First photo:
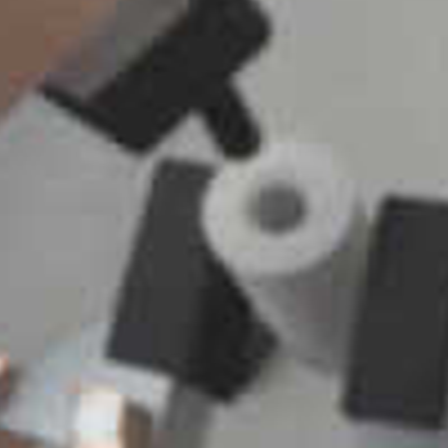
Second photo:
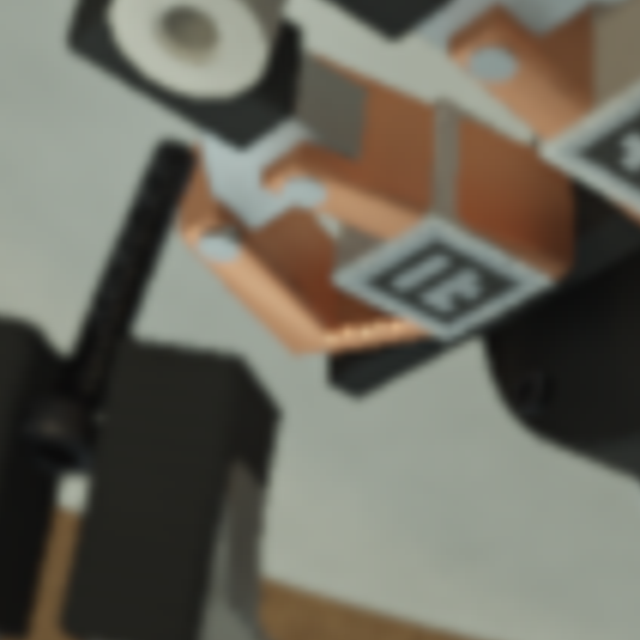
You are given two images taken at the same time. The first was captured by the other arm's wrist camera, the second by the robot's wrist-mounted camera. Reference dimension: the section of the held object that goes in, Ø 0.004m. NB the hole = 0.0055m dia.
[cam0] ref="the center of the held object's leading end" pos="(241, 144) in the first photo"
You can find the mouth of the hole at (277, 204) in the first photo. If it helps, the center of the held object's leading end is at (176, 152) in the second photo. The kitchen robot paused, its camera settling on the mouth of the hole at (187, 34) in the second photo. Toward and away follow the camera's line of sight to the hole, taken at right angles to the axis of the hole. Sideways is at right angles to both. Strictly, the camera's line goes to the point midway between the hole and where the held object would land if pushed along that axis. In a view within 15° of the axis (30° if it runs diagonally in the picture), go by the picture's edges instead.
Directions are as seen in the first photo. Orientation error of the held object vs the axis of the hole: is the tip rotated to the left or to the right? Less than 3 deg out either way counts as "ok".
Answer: ok

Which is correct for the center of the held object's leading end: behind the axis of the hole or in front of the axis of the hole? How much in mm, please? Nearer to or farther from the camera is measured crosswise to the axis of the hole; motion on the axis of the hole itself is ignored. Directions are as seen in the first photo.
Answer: In front, 3.4 mm

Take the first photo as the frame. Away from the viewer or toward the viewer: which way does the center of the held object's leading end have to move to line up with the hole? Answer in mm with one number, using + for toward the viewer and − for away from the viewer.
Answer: -3.4
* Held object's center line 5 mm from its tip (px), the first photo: (221, 108)
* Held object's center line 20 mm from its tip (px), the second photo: (101, 341)
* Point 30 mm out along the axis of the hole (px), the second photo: (73, 290)
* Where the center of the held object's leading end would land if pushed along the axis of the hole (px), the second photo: (224, 40)
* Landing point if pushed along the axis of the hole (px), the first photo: (293, 232)
